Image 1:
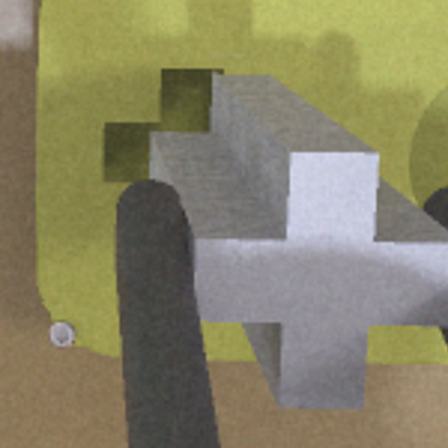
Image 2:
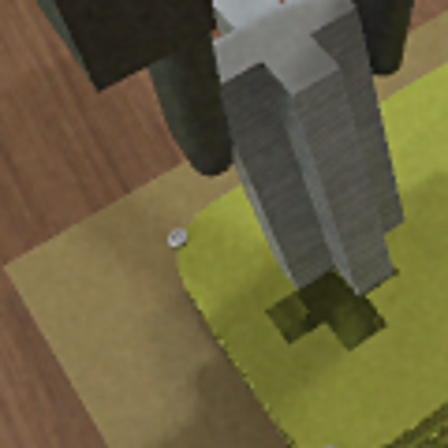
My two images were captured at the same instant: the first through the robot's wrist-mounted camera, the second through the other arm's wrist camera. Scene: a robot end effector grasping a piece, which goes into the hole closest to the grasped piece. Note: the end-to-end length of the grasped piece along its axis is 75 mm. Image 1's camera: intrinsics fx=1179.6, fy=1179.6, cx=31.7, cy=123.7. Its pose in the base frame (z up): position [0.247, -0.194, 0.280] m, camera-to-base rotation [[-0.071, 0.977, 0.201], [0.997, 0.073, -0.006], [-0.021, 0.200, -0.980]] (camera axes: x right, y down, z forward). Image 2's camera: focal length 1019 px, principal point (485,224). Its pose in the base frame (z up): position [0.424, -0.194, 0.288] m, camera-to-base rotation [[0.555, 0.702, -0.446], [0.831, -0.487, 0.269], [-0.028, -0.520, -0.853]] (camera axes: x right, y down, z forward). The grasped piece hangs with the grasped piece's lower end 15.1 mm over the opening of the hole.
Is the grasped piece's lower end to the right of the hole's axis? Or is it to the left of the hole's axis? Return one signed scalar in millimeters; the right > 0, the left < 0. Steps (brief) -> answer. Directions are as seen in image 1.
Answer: Tip at (237,160), hole at (190,154)
Gap along the axis ≈ 15.1 mm
Pushed straight in, it lands at (225,143)
Its miss has a component of 35.5 px to the right
Scale that way ≈ 5.16 px/mm
Offset = 35.5 / 5.16 = 6.9 mm
Answer: +6.9

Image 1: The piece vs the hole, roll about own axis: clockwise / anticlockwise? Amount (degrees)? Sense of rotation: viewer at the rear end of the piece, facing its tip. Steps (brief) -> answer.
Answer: Across its tip, its midline runs from (150,159) to (325,162)
Matched to the hole, that would run from (150,159) to (325,162)
So it's rolled about 0°
Answer: 0°

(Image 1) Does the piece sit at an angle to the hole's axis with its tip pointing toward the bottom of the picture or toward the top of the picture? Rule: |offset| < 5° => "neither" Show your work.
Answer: Tip at (237,160)
50 mm back along its center line: (289,230)
If it were straight, that would be at (291,243)
The difference has a component of 12.4 px toward the top of the picture
At about 6.88 px/mm, that's 12.4 / 6.88 = 1.8 mm
Its rear end leans asin(1.8 / 50) = 2° that way, so its tip points toward the bottom of the picture
Answer: neither

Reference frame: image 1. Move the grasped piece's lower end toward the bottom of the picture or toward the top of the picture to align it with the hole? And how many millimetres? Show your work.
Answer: Tip at (237,160), hole at (190,154)
Gap along the axis ≈ 15.1 mm
Pushed straight in, it lands at (225,143)
Its miss has a component of 11.5 px toward the top of the picture
Scale that way ≈ 5.02 px/mm
Offset = 11.5 / 5.02 = 2.3 mm
Answer: down, 2.3 mm
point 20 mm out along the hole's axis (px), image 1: (202,179)
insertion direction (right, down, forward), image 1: [0.02, -0.20, 0.98]
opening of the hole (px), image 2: (332,291)
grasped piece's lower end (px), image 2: (341,241)
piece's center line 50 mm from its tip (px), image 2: (299,114)
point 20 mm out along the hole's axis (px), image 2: (319,253)
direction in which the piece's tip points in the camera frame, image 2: [0.06, 0.54, 0.84]
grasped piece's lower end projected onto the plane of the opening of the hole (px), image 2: (349,270)

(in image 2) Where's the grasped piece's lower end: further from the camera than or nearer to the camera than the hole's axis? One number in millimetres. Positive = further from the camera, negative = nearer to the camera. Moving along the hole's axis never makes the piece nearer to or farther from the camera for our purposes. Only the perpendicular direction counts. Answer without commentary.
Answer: +4.4

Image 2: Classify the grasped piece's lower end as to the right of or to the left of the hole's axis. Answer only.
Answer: right

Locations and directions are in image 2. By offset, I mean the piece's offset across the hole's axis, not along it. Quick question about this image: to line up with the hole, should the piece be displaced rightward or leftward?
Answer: It should be displaced leftward.
